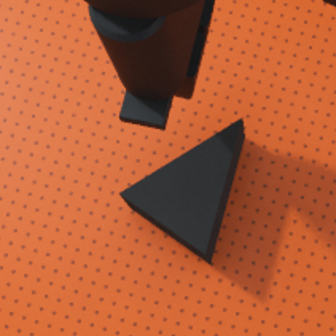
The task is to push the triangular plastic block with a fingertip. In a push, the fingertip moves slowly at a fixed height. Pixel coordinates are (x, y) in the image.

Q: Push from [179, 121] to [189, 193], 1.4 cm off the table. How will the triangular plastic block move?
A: It slides along with almost no turn.
